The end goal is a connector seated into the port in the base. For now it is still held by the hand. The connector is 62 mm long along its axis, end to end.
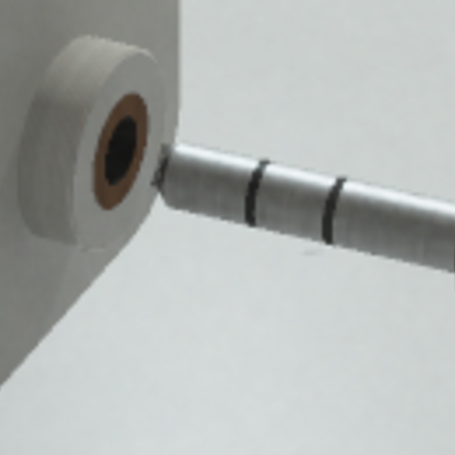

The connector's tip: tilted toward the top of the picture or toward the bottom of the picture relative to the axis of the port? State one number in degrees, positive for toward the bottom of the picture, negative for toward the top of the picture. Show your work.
Tip at [167, 172]
20 mm back along its center line: [370, 218]
If it were straight, that would be at [365, 224]
The difference has a component of 7.4 px toward the top of the picture
At about 11.06 px/mm, that's 7.4 / 11.06 = 0.7 mm
Its back end leans asin(0.7 / 20) = 2° that way, so its tip points toward the bottom of the picture
=> 2

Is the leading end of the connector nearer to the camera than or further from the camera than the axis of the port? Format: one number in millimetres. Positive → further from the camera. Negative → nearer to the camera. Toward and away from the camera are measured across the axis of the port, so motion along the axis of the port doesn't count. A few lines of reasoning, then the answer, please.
Tip at [167, 172], port at [120, 151]
Gap along the axis ≈ 5.6 mm
Pushed straight in, it lands at [113, 158]
Its miss has a component of 5.0 px nearer to the camera
Scale that way ≈ 4.22 px/mm
Offset = 5.0 / 4.22 = 1.2 mm
=> -1.2

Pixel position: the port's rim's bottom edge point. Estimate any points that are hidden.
[111, 185]

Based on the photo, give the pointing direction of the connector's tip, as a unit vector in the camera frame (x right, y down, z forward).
[-0.92, -0.20, 0.33]
